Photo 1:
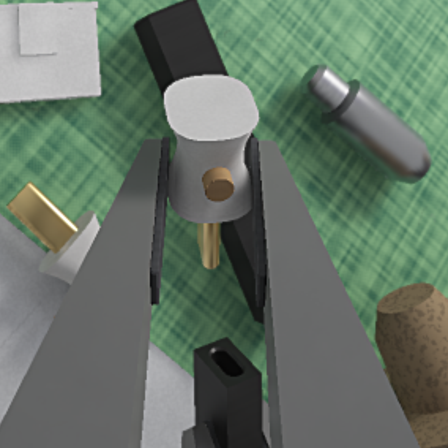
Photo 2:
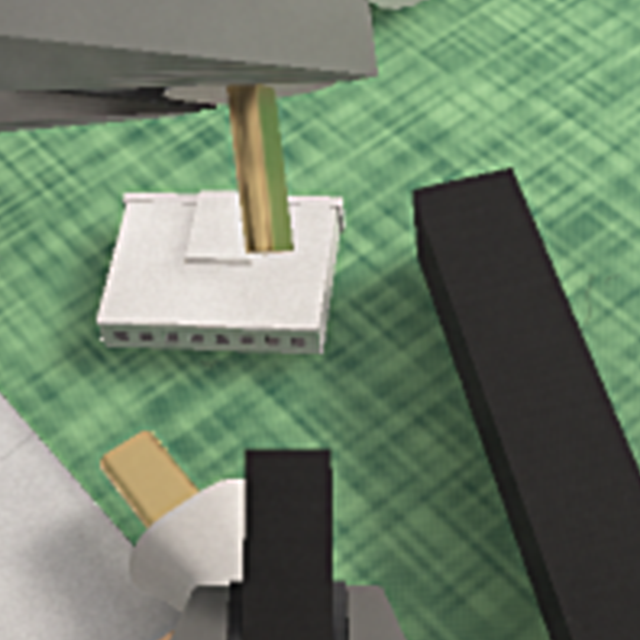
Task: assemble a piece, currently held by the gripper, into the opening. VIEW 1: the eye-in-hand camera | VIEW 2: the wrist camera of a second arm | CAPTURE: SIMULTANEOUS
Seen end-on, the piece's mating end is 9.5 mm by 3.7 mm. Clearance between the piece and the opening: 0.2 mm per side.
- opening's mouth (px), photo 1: [226, 361]
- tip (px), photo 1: [208, 252]
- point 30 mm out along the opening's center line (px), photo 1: [224, 237]
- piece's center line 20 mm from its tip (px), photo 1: [209, 183]
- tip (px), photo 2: [270, 252]
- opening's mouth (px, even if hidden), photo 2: [288, 462]
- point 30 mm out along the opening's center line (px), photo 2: [288, 201]
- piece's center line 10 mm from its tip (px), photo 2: [260, 167]
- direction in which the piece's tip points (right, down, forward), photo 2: [0.12, 0.99, -0.10]
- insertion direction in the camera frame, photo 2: [0.00, 0.94, -0.35]
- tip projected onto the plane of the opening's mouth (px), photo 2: [269, 469]
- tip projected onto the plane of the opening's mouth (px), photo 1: [210, 354]
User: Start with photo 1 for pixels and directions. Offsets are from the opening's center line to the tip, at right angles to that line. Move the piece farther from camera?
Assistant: No
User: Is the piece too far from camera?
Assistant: Yes
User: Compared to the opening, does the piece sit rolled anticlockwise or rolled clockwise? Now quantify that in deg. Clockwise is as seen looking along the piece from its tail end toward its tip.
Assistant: 20.0 degrees clockwise
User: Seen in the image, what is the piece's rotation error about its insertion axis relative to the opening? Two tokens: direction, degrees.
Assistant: clockwise 20.0
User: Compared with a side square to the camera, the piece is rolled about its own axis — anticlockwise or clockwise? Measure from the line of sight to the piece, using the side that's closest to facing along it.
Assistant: anticlockwise
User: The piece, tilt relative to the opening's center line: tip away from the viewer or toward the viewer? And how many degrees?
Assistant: 16.1 degrees away
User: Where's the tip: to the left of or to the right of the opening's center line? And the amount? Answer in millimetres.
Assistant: 3.7 mm left
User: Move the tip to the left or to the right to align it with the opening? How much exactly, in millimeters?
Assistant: 3.7 mm right
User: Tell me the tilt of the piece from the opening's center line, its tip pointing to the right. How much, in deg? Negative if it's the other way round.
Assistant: -1.6
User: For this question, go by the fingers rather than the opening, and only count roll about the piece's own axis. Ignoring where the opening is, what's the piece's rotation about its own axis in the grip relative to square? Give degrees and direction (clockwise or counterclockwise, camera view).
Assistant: 10.8° counterclockwise
